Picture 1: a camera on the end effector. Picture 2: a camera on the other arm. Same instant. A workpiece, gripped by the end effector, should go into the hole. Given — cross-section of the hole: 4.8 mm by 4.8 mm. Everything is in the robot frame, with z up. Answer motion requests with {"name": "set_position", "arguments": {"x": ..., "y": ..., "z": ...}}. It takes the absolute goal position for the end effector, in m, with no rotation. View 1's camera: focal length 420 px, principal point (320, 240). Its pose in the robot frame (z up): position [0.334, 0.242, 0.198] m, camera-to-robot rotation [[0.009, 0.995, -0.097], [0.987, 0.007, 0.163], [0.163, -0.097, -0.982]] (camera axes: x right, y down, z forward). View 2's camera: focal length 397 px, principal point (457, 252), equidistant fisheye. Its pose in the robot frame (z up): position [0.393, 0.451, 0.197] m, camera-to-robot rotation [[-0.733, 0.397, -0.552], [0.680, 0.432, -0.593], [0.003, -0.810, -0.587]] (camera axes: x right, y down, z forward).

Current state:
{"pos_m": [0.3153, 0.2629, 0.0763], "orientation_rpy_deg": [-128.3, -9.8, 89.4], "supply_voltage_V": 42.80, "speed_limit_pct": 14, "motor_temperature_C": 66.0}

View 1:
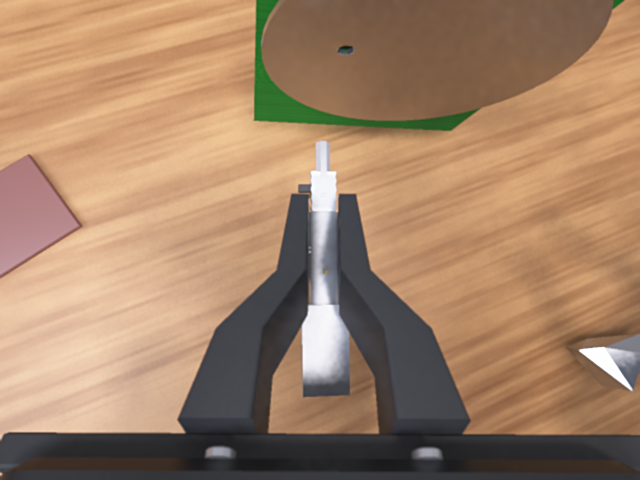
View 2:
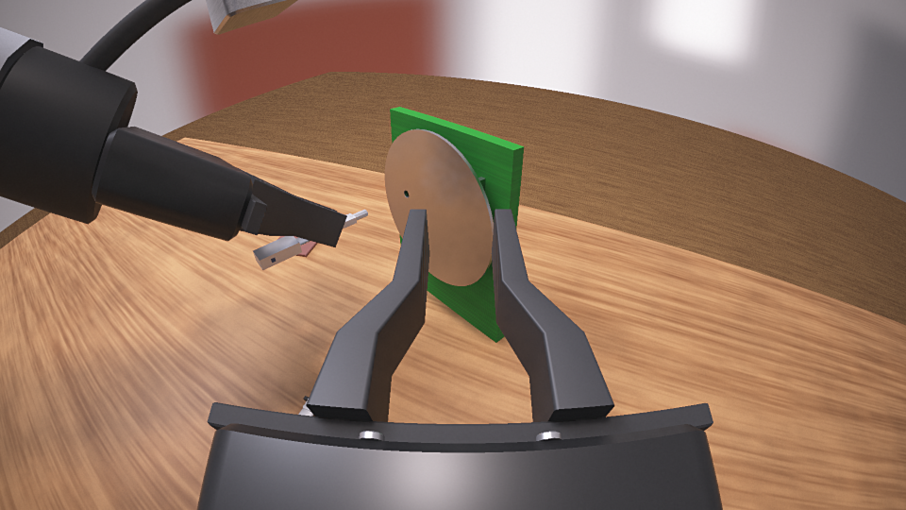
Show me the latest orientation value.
[-128.3, -9.8, 89.4]
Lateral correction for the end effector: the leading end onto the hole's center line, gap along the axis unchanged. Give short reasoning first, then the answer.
Now at [0.3153, 0.2629, 0.0763]
Move by [0.0000, 0.0064, 0.0055]
x: 0.3153 + 0.0000 = 0.3153
y: 0.2629 + 0.0064 = 0.2693
z: 0.0763 + 0.0055 = 0.0818
So: {"name": "set_position", "arguments": {"x": 0.3153, "y": 0.2693, "z": 0.0818}}
